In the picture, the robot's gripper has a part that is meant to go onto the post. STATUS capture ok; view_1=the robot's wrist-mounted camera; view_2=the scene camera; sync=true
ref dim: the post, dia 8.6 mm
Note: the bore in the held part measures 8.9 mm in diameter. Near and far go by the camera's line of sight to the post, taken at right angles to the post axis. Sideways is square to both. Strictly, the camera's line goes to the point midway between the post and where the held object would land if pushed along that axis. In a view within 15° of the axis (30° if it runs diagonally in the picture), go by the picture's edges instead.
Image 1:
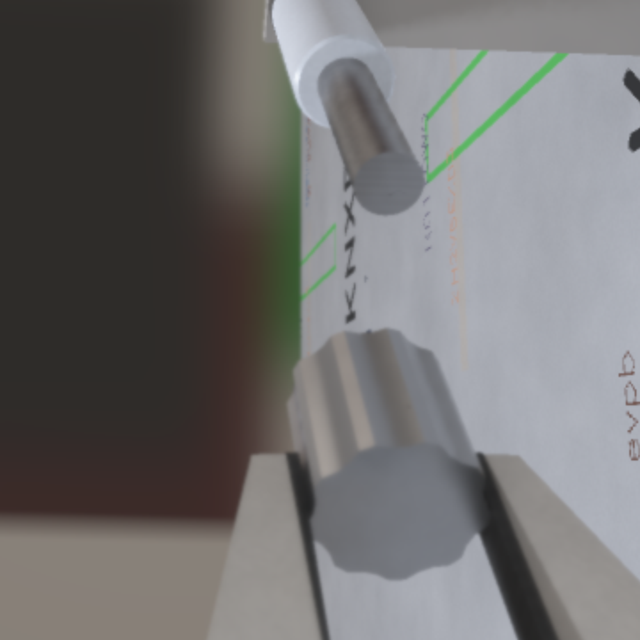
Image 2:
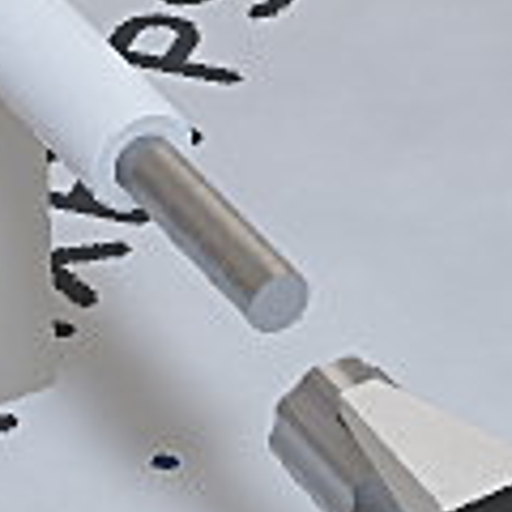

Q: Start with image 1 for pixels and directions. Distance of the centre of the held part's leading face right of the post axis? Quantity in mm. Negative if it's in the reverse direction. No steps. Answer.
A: -10.0
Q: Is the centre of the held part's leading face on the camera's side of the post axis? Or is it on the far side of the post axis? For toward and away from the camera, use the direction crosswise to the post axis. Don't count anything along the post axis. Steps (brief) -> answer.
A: Image 1: leading end at (365,390), post at (389,184)
Image 2: leading end at (326,413), post at (279,303)
Let g be the gap along the axis, d the offset away from image 1's camera, and s the offset to the right in image 1
s ≈ -10.0 mm
In image 1 it looks 18.4 mm out along the axis: 0.47 g + 0.88 d + 0.07 s = 18.4
In image 2 it looks 12.7 mm out along the axis: 0.73 g - 0.12 d + 0.67 s = 12.7
Solving: g = 27.7 mm, d = 6.9 mm
Answer: far side
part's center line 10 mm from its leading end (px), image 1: (383,457)
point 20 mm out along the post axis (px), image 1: (425,267)
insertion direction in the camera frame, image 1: [0.00, -0.45, 0.89]
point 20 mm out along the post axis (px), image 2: (365,391)
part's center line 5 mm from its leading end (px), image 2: (348,437)
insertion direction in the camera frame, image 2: [-0.52, -0.44, 0.73]
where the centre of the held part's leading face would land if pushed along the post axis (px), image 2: (207,287)
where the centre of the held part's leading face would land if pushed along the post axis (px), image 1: (327,255)
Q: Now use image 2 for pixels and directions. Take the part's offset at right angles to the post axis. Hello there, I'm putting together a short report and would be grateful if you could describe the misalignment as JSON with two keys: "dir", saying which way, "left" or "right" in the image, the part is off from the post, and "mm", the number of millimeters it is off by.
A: {"dir": "left", "mm": 5.0}
